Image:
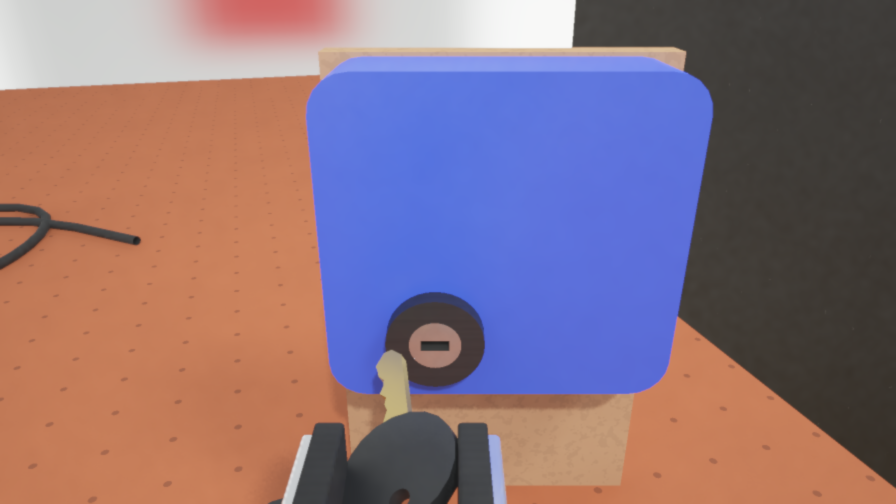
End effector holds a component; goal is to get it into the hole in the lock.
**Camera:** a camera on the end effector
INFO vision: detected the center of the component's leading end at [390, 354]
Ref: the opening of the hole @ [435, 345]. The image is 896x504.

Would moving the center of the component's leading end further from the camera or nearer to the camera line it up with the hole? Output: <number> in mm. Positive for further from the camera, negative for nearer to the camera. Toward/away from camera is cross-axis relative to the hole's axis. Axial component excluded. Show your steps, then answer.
Leading end at [390, 354], hole at [435, 345]
Gap along the axis ≈ 7.0 mm
Pushed straight in, it lands at [392, 337]
Its miss has a component of 4.4 px nearer to the camera
Scale that way ≈ 3.61 px/mm
Offset = 4.4 / 3.61 = 1.2 mm
Final answer: 1.2
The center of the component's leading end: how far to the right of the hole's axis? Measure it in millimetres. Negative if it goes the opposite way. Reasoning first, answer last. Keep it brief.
Leading end at [390, 354], hole at [435, 345]
Gap along the axis ≈ 7.0 mm
Pushed straight in, it lands at [392, 337]
Its miss has a component of 43.1 px to the left
Scale that way ≈ 4.26 px/mm
Offset = 43.1 / 4.26 = 10.1 mm
Final answer: -10.1
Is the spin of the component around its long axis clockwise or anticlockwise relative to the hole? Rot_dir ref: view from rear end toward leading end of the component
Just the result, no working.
anticlockwise
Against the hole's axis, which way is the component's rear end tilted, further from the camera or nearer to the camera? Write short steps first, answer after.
Leading end at [390, 354]
30 mm back along its center line: [400, 463]
If it were straight, that would be at [376, 448]
The difference has a component of 15.1 px further from the camera
At about 4.24 px/mm, that's 15.1 / 4.24 = 3.6 mm
Its rear end leans asin(3.6 / 30) = 7° that way, so its leading end points nearer to the camera
Final answer: further
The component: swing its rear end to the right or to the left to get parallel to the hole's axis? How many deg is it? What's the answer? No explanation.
left, 9 degrees
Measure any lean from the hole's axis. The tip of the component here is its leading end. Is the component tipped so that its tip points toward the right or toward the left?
Its tip points toward the left.
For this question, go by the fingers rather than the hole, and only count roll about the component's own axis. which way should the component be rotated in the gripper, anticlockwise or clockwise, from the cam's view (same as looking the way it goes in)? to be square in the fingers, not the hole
clockwise
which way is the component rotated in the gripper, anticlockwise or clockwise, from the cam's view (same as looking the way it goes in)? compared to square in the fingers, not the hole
anticlockwise
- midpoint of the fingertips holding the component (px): [402, 451]
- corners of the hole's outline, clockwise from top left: [420, 340], [449, 340], [449, 350], [420, 350]
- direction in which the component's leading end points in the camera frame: [-0.14, -0.53, 0.84]
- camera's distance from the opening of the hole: 14.9 cm
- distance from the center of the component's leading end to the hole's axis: 10.2 mm
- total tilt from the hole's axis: 11 degrees
